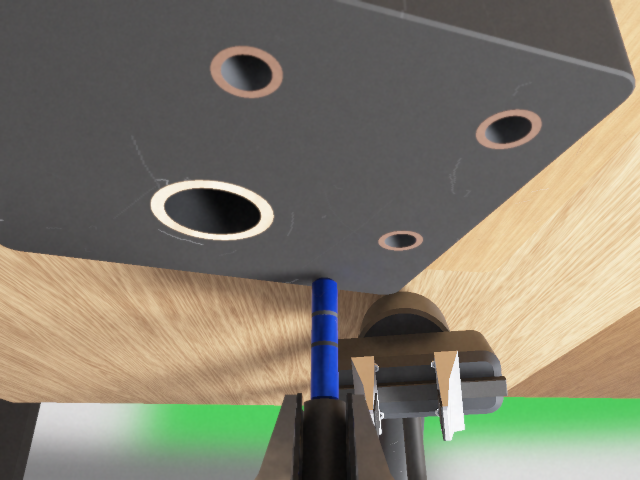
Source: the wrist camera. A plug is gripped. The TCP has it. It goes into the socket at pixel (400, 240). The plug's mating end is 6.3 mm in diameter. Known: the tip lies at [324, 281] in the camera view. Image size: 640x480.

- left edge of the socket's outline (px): [384, 241]
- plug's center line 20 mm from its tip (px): [324, 359]
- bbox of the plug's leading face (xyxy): [315, 277, 333, 284]
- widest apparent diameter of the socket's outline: 32 px
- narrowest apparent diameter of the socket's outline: 14 px
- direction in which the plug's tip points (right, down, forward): [0.00, -0.88, 0.47]
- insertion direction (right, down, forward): [0.01, -0.90, 0.44]
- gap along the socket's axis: 1 mm
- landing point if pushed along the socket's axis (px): [324, 276]
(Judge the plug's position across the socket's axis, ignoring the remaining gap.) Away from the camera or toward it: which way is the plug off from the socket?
away
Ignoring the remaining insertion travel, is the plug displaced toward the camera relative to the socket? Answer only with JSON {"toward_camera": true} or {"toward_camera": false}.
{"toward_camera": false}
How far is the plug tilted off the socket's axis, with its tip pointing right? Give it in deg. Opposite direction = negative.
-1
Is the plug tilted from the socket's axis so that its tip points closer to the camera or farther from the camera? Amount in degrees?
2° farther
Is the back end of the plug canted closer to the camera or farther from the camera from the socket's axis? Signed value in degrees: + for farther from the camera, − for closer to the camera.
-2
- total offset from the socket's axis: 26 mm
